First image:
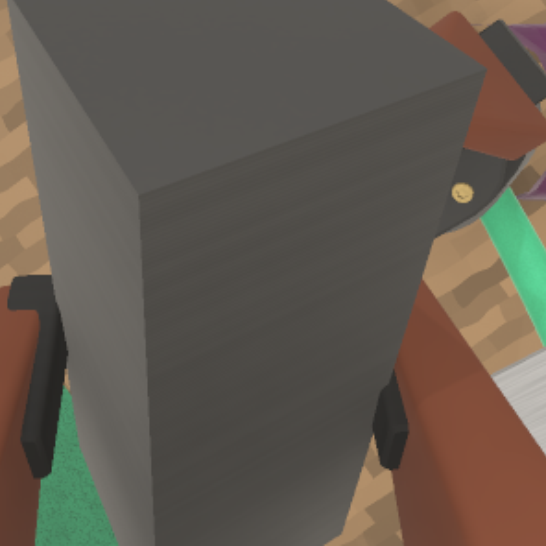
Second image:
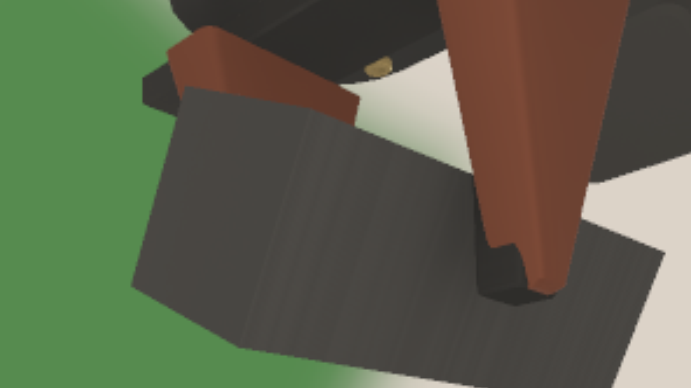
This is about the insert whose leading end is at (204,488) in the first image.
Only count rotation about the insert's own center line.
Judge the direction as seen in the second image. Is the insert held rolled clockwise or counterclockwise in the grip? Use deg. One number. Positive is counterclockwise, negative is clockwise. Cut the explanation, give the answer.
-27

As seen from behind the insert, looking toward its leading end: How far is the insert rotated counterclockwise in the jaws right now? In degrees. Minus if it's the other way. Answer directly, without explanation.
27

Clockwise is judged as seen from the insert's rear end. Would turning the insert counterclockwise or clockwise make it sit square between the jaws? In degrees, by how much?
clockwise, 27°
